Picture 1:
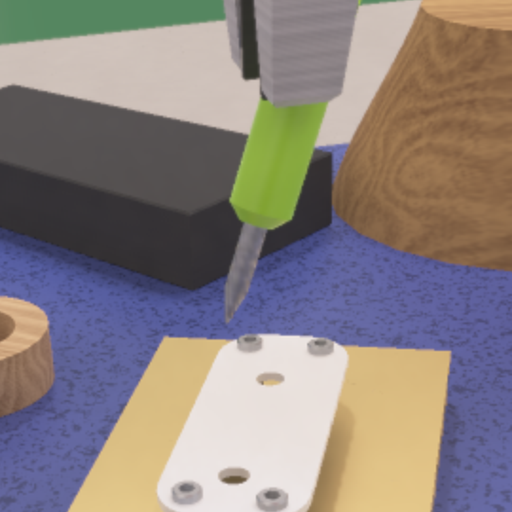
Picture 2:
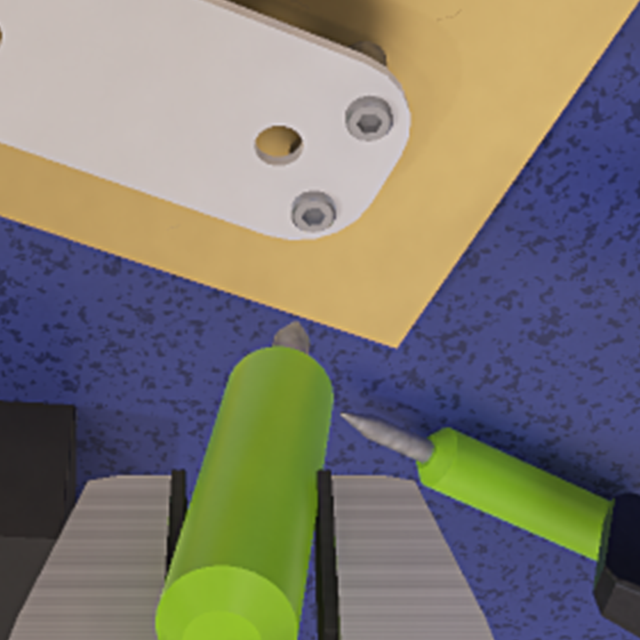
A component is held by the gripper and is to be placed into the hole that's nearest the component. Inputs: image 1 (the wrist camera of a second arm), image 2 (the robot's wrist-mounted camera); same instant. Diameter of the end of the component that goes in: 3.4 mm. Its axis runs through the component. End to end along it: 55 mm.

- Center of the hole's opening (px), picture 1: (234, 475)
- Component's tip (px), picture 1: (226, 323)
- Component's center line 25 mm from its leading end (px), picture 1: (278, 150)
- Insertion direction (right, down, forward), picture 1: [0.07, 0.82, 0.57]
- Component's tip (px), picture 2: (296, 323)
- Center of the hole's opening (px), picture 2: (278, 145)
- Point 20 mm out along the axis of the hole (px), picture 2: (281, 267)
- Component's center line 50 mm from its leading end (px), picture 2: (231, 605)
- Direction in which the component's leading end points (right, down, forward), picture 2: [0.11, -0.39, 0.91]
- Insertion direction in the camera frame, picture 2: [0.00, -0.69, 0.72]
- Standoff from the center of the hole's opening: 27.2 mm
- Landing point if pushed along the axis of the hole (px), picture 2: (291, 151)
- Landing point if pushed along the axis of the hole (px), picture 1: (231, 480)
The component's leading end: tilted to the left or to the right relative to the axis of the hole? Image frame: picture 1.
Left
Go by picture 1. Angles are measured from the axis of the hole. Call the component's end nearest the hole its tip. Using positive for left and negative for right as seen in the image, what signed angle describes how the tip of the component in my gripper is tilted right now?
19°
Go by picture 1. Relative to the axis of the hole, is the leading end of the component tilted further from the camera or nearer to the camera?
Nearer
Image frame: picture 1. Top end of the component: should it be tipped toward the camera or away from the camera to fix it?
toward
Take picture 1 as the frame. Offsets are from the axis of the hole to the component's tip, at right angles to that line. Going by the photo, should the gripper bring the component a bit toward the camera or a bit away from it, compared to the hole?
A bit away from the camera, 1.4 mm.
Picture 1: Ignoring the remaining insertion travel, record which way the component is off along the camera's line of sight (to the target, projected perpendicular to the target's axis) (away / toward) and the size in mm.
Toward, 1.4 mm
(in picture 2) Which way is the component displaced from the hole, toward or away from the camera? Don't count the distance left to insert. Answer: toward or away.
away
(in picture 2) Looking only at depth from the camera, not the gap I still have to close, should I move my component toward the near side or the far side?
Toward the near side.
